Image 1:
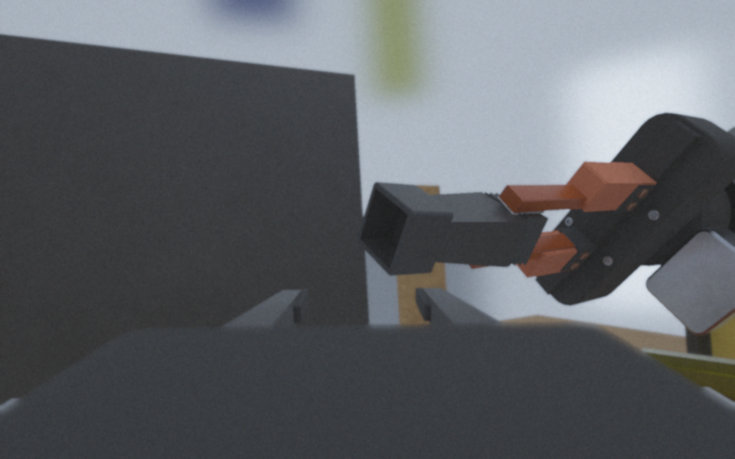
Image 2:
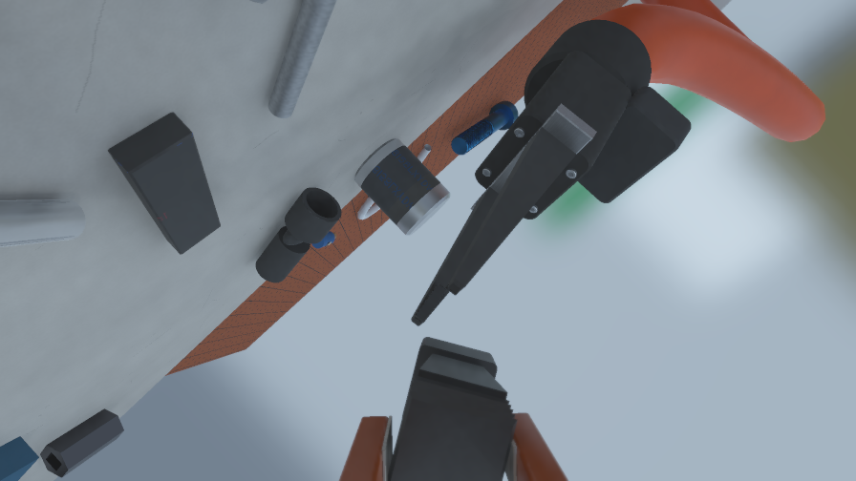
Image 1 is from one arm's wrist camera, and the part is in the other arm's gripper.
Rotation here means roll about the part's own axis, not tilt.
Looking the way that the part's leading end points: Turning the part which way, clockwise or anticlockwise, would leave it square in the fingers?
Anticlockwise
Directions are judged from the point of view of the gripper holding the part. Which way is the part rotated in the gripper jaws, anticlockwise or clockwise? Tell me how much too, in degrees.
Clockwise, 16°
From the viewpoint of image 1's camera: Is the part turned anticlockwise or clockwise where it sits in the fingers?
Anticlockwise
